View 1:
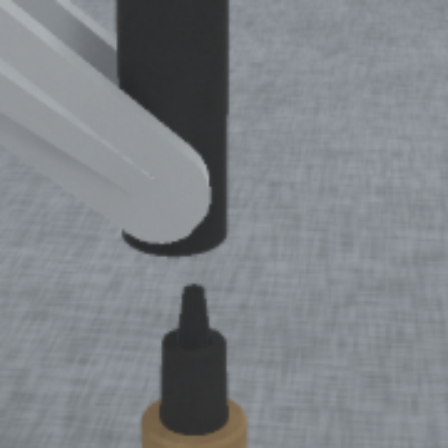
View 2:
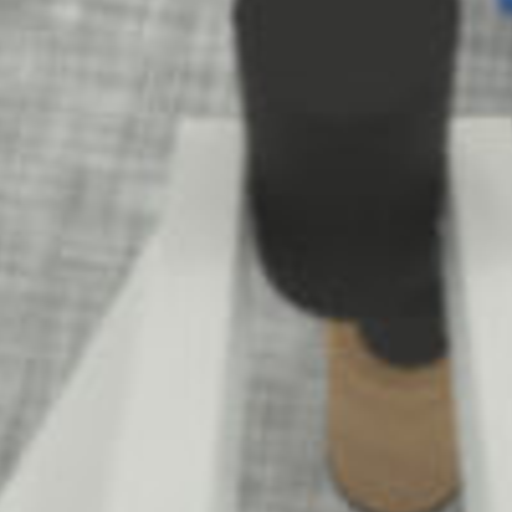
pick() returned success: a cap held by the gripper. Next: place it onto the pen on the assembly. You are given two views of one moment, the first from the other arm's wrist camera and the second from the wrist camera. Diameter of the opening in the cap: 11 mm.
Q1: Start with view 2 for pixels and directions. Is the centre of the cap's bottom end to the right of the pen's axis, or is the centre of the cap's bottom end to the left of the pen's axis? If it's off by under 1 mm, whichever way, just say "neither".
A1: left
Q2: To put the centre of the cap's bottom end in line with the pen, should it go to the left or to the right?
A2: right
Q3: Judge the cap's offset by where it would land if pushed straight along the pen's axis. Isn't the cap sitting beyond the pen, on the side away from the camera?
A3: No
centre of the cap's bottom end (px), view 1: [174, 235]
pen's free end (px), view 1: [193, 289]
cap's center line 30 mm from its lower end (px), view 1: [172, 12]
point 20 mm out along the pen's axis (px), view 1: [193, 144]
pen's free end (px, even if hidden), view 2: [415, 233]
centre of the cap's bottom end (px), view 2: [346, 237]
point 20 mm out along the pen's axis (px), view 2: [423, 123]
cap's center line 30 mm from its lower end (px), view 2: [346, 55]
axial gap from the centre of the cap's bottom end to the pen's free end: 5 mm
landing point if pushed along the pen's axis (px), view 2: [346, 262]
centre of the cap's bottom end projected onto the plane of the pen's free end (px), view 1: [175, 271]
